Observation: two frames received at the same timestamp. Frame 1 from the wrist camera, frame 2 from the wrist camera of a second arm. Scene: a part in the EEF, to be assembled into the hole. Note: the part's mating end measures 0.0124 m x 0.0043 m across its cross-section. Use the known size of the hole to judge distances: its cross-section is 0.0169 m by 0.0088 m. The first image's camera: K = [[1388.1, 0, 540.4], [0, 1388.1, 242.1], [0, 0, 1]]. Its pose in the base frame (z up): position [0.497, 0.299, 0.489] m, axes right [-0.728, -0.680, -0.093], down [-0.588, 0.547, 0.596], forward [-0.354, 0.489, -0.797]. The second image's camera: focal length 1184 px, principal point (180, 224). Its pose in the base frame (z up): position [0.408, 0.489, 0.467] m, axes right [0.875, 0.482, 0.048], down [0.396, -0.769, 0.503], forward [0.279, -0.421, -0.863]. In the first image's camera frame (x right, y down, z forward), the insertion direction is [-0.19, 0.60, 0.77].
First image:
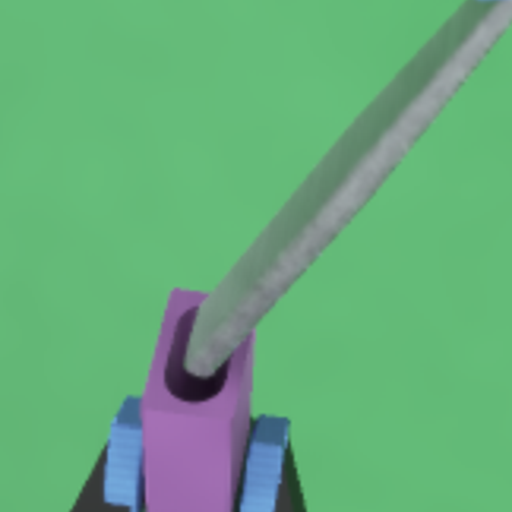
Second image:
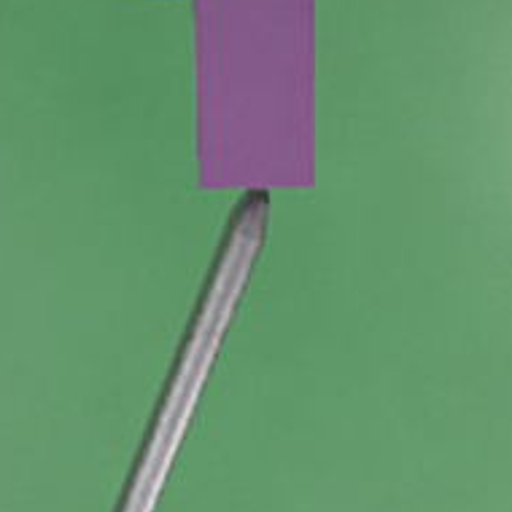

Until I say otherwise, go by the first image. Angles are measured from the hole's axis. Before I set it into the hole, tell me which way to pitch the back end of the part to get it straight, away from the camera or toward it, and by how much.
Away from the camera by 5.3°

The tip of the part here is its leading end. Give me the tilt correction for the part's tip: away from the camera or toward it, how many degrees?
Toward the camera, 5.3°

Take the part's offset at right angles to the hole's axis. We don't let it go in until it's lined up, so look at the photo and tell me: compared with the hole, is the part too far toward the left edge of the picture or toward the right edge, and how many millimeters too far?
Toward the left edge, 0.7 mm

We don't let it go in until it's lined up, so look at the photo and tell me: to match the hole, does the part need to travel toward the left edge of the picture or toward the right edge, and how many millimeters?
Toward the right edge, 0.7 mm

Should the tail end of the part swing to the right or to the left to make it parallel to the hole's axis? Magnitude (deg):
left, 21.2°

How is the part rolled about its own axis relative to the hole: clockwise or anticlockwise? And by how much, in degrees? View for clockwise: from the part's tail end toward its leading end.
0.0°

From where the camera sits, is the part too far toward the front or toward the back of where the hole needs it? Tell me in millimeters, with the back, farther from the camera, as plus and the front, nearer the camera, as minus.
-1.6 mm

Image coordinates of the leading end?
(196, 351)

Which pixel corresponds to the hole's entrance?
(201, 352)

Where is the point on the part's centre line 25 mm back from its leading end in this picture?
(268, 267)

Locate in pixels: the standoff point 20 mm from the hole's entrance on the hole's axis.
(201, 271)

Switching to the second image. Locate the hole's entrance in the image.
(256, 166)

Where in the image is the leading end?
(259, 193)

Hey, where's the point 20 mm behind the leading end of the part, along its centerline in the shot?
(200, 340)

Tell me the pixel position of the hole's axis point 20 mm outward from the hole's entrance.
(258, 323)

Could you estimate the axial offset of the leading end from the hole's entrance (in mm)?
2.9 mm

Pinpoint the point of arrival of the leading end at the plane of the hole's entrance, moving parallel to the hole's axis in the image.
(259, 170)

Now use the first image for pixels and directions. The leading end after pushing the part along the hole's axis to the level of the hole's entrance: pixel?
(196, 361)

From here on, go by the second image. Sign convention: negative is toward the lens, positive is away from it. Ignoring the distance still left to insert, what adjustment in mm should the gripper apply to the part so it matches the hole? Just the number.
1.7

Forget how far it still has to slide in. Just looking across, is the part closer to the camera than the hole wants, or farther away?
closer
